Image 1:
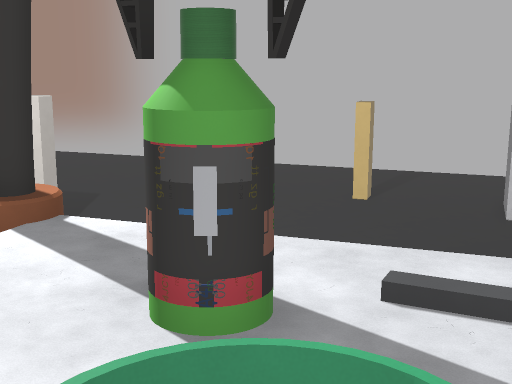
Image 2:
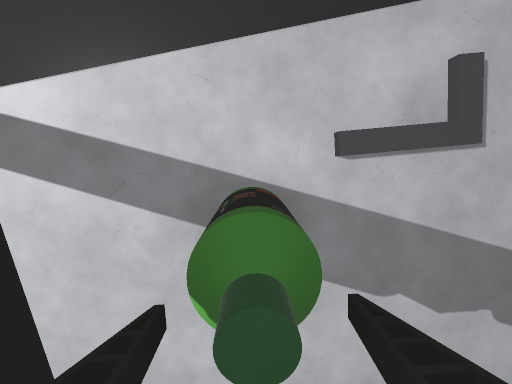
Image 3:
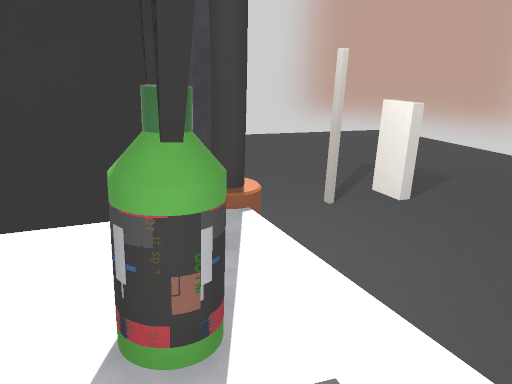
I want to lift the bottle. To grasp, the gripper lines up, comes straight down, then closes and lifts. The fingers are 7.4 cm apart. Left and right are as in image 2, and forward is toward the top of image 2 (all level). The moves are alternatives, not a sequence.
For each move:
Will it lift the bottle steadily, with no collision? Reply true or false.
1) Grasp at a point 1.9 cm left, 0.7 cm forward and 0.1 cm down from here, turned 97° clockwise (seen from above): false
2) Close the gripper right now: true
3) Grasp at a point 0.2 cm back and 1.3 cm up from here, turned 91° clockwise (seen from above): true
